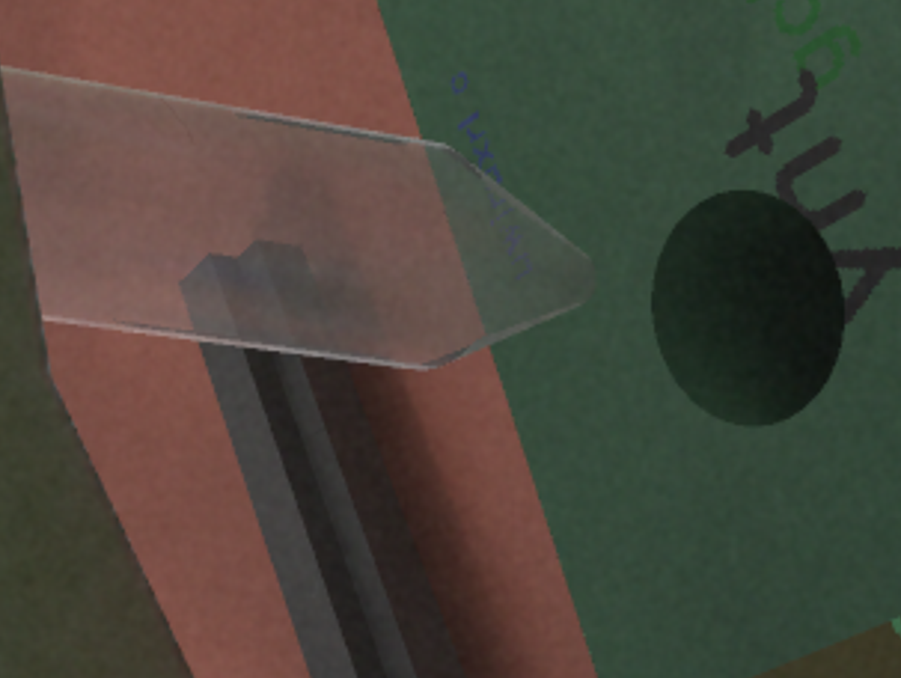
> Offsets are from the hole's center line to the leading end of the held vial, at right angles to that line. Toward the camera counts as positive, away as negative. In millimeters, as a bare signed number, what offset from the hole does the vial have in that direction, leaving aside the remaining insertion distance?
-0.8

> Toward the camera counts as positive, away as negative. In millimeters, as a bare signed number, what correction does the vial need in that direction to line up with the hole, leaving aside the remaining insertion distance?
0.8
